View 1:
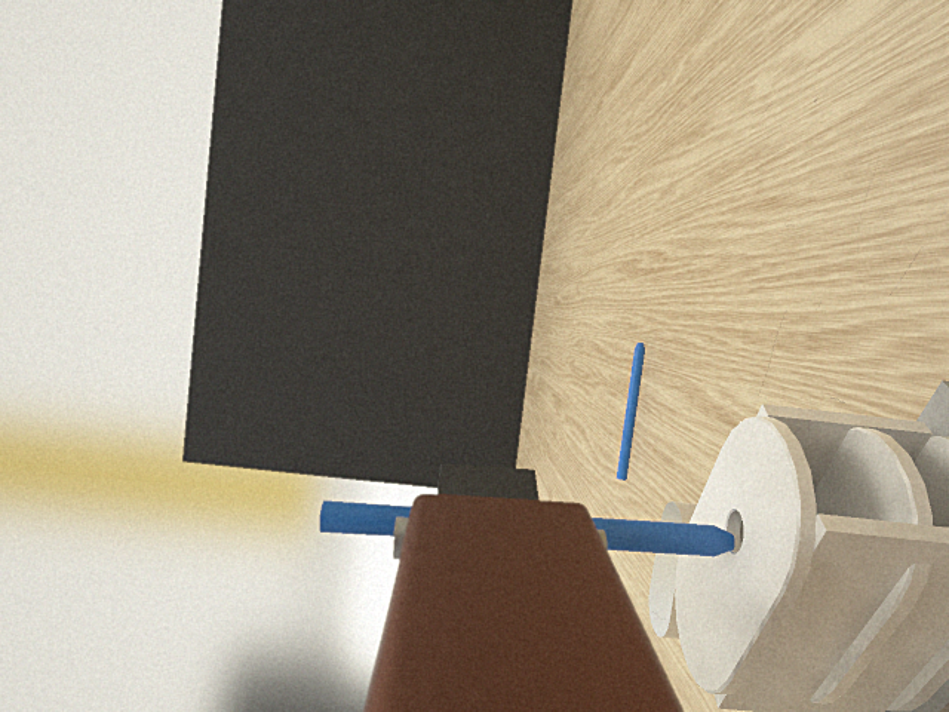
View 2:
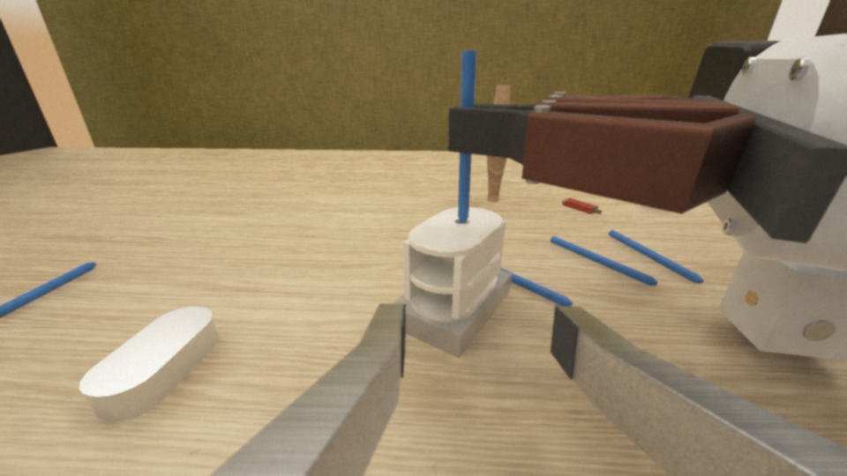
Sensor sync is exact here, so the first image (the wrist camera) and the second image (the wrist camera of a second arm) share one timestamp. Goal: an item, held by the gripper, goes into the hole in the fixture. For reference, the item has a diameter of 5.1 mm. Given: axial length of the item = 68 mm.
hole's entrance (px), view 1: [733, 531]
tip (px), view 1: [731, 541]
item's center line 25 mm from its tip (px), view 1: [582, 532]
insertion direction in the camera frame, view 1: [0.99, 0.11, 0.04]
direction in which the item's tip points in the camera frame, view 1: [1.00, 0.07, 0.02]
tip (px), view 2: [462, 222]
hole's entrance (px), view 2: [462, 221]
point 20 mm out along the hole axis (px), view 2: [464, 178]
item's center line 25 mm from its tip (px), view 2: [465, 168]
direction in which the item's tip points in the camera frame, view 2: [0.02, 0.89, 0.46]
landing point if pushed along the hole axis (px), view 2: [462, 222]
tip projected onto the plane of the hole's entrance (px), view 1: [733, 542]

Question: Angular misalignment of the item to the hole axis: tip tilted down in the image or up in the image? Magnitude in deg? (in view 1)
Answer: 2° up

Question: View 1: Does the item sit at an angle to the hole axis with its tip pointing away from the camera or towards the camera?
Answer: towards

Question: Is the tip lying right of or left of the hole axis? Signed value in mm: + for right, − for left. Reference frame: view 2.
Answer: +0.4
